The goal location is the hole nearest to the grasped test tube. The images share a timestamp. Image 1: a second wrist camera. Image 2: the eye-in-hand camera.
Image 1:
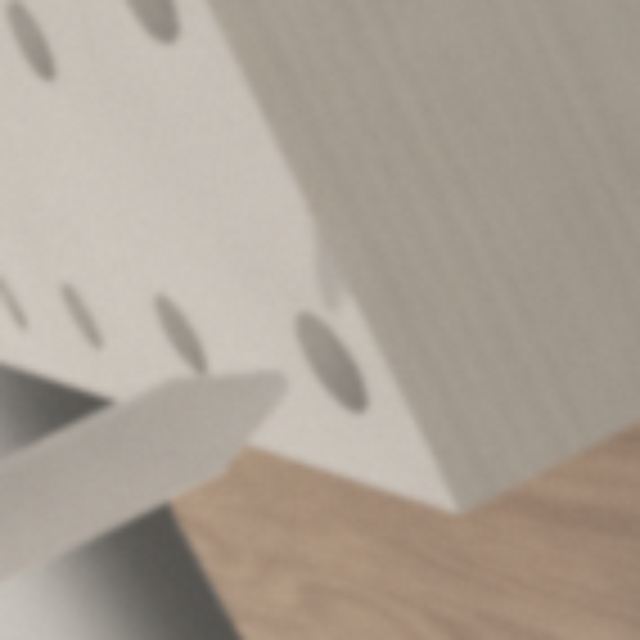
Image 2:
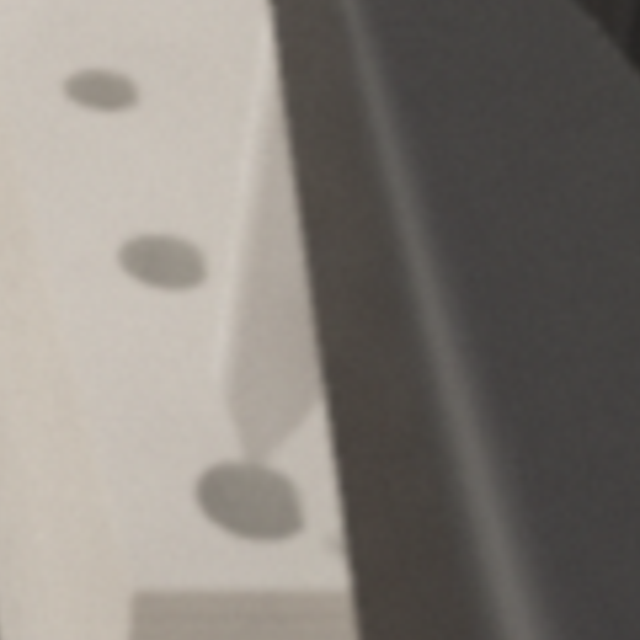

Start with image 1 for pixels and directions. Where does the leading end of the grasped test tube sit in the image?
x=281, y=380
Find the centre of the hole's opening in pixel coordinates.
x=330, y=362
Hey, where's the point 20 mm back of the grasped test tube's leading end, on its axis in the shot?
x=80, y=482
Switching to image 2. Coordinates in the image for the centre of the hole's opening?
x=252, y=500
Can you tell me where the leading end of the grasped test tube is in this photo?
x=255, y=455
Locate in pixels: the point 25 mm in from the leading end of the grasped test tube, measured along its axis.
x=290, y=233
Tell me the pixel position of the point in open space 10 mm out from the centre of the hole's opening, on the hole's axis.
x=260, y=412
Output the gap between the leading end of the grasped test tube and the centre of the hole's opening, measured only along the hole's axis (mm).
4 mm
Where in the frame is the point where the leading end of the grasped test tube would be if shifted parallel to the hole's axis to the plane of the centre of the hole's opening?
x=251, y=491
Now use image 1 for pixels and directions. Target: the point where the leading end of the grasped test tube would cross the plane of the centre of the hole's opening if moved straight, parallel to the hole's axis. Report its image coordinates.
x=323, y=358
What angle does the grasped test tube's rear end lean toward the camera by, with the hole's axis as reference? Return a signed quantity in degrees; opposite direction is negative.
3
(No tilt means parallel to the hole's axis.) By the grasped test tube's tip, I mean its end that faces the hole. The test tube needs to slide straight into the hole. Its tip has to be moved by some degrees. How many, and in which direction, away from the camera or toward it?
3 degrees, toward the camera.
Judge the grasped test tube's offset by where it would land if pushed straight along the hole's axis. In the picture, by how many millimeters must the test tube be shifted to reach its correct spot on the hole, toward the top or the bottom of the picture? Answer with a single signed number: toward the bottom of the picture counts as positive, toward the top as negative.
+1 mm
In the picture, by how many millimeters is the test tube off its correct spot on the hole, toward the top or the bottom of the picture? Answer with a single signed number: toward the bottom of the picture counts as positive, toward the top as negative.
-1 mm
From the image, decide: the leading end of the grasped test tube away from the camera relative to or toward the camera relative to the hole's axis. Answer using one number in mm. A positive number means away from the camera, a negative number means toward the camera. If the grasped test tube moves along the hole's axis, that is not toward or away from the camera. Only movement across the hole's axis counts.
1
